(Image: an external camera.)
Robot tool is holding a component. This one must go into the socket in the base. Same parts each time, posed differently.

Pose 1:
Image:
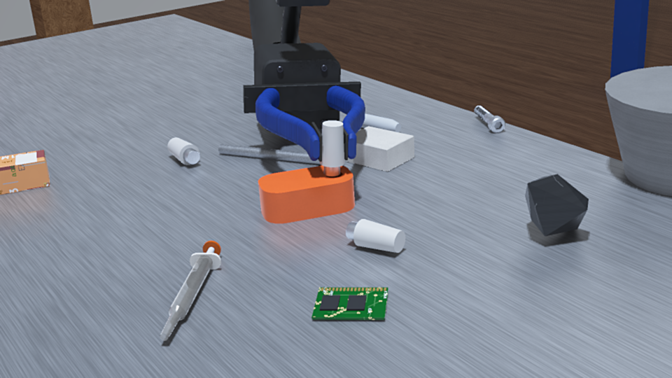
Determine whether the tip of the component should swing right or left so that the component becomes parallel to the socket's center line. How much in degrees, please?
right, 5°
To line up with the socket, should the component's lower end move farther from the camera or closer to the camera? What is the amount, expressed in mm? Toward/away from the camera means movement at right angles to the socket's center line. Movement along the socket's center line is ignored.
closer, 0.3 mm
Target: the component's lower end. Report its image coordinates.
(331, 173)
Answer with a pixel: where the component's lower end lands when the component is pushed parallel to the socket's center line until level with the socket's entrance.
(331, 174)

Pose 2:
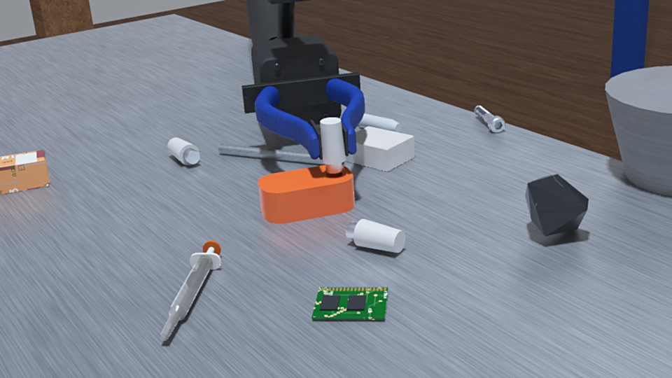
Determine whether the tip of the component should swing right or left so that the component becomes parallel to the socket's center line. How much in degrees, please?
0°
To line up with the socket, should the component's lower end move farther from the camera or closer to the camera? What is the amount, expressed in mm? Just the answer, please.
0.0 mm
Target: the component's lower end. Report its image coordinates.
(334, 170)
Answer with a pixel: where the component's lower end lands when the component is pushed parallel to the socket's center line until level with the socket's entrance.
(334, 174)

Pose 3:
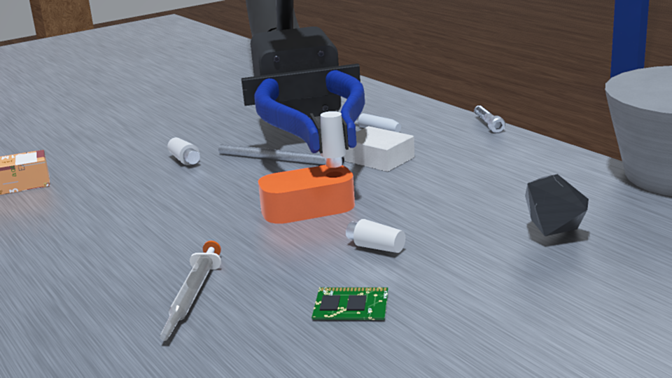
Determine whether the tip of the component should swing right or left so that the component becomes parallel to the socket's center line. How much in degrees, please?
right, 1°
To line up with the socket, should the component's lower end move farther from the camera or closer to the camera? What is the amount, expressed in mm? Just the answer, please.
farther, 0.1 mm
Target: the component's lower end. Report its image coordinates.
(333, 165)
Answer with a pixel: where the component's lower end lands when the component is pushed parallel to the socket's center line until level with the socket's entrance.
(334, 174)

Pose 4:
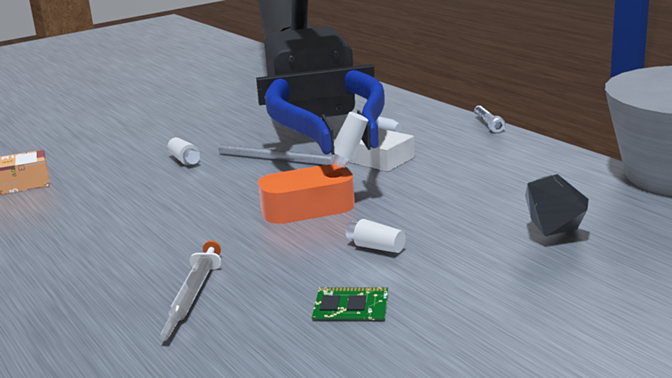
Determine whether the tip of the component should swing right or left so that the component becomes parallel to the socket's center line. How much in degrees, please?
right, 27°
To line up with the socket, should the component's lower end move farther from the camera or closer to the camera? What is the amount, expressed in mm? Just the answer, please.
closer, 0.1 mm
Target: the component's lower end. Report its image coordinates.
(337, 164)
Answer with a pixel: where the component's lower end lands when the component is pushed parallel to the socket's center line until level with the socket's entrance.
(338, 174)

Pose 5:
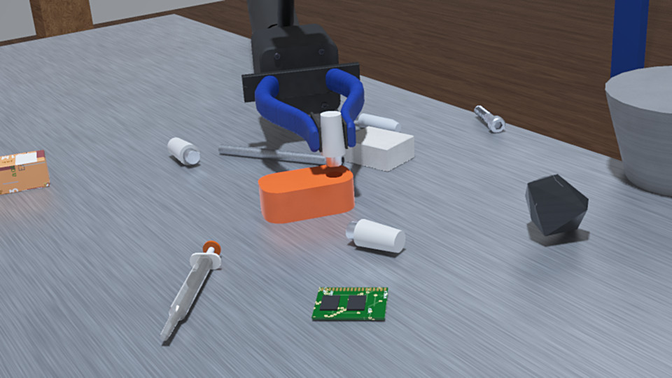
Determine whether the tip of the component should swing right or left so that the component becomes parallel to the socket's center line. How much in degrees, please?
0°
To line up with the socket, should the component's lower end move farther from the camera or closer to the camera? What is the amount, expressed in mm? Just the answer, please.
closer, 4.1 mm
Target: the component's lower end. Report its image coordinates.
(333, 164)
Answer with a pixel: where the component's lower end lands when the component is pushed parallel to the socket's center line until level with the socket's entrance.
(334, 172)

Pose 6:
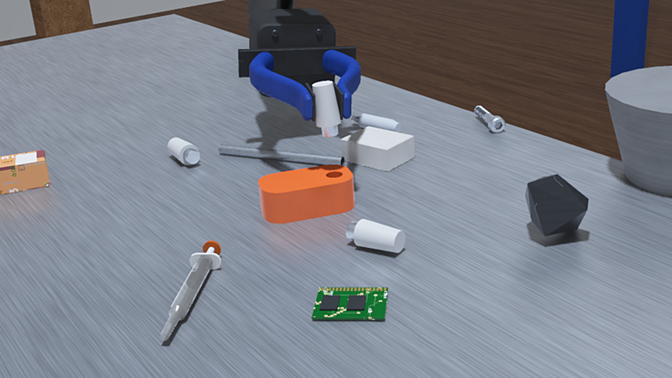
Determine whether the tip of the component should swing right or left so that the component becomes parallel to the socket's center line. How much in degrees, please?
left, 5°
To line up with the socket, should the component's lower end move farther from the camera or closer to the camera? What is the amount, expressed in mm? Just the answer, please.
closer, 9.7 mm
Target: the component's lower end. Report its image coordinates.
(330, 134)
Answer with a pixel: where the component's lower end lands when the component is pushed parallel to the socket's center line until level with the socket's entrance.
(332, 169)

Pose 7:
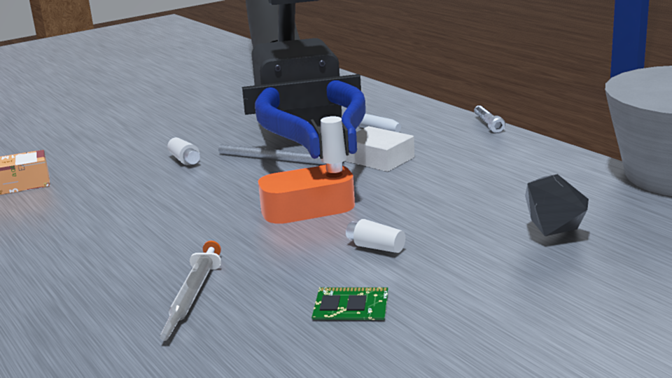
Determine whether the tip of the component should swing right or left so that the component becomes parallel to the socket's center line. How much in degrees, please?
0°
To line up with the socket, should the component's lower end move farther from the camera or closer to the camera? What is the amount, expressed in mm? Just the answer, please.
farther, 3.2 mm
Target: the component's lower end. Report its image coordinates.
(334, 170)
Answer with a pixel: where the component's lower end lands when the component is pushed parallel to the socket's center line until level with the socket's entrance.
(334, 176)

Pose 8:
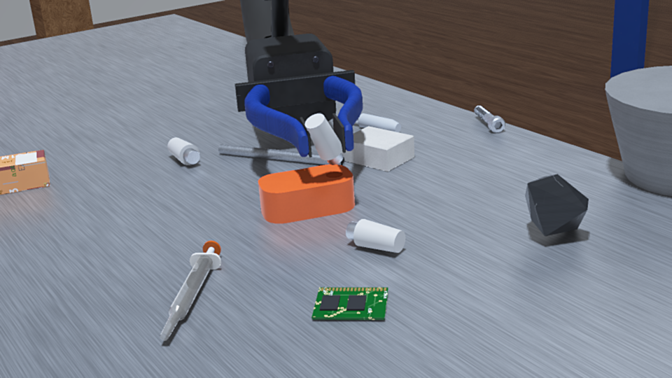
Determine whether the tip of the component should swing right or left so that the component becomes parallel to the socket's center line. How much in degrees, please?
left, 20°
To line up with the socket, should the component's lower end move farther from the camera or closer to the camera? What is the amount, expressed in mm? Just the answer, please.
farther, 2.8 mm
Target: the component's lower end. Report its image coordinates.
(335, 159)
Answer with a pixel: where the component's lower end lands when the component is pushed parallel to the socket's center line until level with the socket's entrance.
(337, 176)
